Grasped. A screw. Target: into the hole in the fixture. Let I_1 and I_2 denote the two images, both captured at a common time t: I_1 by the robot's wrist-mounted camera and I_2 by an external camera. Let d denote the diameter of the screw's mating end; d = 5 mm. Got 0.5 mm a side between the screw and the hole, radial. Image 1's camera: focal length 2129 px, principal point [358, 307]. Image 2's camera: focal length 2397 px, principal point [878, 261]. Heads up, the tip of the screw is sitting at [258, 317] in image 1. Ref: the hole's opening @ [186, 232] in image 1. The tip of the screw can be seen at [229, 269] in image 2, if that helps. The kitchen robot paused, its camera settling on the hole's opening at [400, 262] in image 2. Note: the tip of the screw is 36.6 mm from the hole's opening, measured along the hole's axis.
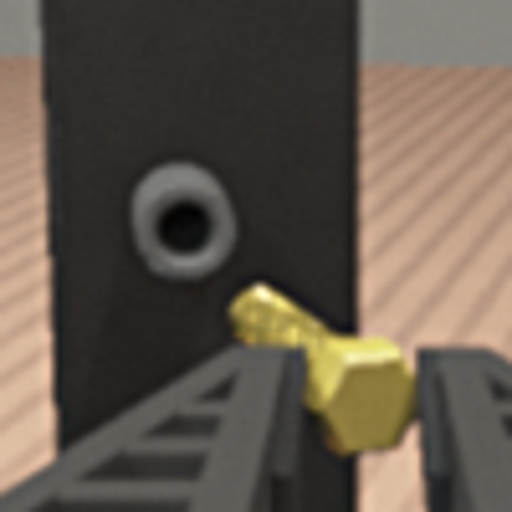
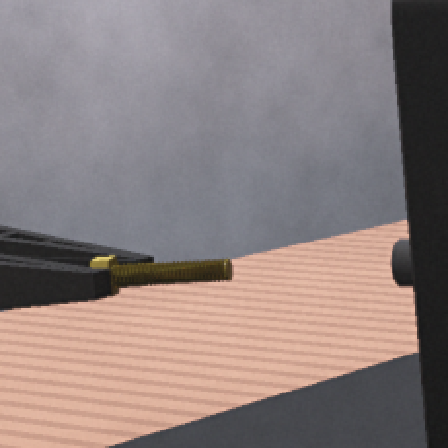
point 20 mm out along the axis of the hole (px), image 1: [198, 272]
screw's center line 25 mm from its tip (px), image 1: [357, 392]
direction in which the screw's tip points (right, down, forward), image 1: [-0.34, -0.22, 0.91]
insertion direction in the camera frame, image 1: [-0.14, -0.22, 0.96]
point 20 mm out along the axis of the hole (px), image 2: [311, 263]
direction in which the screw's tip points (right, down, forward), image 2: [1.00, -0.06, -0.02]
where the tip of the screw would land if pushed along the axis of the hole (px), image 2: [392, 268]
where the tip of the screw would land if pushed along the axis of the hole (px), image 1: [225, 235]
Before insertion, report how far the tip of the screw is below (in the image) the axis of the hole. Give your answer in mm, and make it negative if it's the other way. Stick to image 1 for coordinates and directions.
0
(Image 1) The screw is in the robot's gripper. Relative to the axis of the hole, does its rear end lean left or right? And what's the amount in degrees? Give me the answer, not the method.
right, 12 degrees
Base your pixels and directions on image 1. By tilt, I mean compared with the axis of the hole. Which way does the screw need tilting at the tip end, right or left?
Right
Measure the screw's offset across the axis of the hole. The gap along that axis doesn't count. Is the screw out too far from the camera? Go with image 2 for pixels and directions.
No
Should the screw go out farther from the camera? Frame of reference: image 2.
Yes
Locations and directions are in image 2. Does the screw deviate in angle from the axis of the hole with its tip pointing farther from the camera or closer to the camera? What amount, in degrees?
farther, 12 degrees
